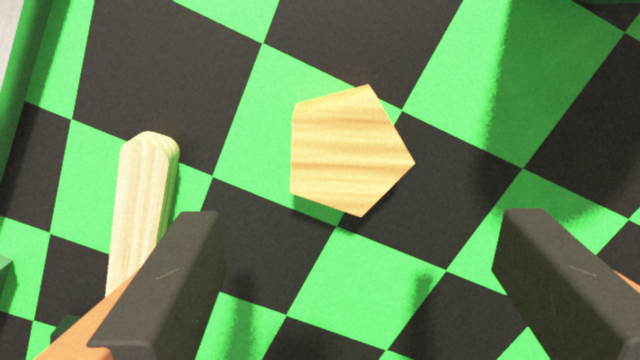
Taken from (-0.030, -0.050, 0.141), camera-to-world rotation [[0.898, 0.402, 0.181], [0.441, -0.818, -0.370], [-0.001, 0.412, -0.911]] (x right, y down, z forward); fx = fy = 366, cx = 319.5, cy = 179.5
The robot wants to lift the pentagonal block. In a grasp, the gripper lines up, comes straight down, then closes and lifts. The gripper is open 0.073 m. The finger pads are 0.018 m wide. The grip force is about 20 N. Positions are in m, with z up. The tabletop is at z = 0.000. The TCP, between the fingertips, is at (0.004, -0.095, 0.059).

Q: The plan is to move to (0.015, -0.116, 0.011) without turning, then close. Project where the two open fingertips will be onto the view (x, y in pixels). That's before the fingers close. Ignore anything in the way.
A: (260, 224) and (436, 223)

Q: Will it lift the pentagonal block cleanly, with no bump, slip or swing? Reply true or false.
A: false

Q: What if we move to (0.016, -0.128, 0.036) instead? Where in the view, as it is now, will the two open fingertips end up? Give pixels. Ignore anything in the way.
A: (239, 286) and (439, 284)
